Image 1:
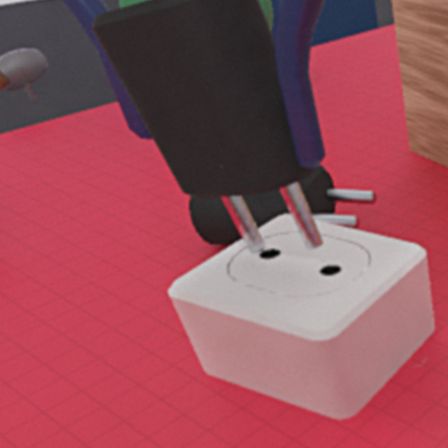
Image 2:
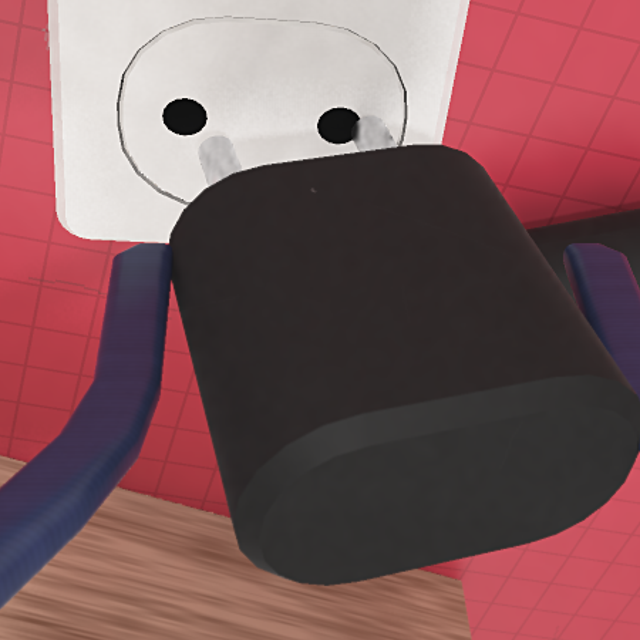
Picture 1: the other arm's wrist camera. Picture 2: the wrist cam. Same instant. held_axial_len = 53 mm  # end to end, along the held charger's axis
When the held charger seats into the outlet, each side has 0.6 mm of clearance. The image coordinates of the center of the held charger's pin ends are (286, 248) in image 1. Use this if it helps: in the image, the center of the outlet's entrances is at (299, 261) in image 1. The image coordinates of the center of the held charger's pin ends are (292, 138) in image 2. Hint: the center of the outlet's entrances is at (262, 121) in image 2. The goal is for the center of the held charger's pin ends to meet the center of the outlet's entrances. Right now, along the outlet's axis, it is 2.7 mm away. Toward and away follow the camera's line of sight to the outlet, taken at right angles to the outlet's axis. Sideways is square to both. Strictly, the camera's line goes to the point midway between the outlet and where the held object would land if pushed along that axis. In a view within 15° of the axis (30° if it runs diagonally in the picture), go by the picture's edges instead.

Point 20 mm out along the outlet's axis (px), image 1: (278, 183)
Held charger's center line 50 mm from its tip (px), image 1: (175, 15)
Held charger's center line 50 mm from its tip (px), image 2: (440, 466)
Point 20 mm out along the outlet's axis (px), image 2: (263, 224)
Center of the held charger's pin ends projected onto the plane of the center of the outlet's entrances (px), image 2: (291, 125)
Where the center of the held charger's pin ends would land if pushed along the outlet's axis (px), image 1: (289, 258)

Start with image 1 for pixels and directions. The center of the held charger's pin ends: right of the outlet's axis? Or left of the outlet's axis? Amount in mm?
Left, 2.2 mm

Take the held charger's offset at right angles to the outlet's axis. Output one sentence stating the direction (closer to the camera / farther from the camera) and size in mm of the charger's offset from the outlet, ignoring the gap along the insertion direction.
The charger is 2.9 mm farther from the camera.

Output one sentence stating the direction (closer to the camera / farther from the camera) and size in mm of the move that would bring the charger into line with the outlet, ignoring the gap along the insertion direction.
Move it 2.9 mm closer to the camera.

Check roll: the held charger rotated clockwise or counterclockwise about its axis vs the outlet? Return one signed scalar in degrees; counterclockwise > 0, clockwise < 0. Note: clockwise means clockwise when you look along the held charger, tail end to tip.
4

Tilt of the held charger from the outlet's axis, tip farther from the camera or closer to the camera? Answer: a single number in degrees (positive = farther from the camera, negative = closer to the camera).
-9

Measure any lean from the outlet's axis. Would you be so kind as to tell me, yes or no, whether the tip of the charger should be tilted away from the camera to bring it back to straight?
Yes

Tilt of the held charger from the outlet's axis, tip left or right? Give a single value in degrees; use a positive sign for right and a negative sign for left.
9

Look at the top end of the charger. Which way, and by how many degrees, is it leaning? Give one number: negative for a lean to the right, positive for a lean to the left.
+9°
